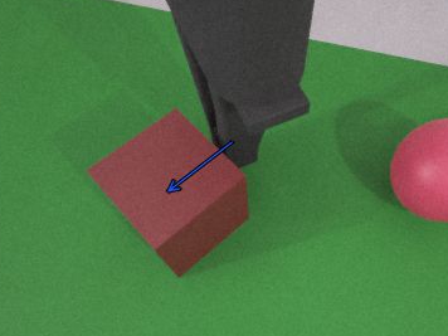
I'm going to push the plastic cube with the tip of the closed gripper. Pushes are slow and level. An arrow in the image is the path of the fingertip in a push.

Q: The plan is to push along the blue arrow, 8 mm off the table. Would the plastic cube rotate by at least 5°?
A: Yes.
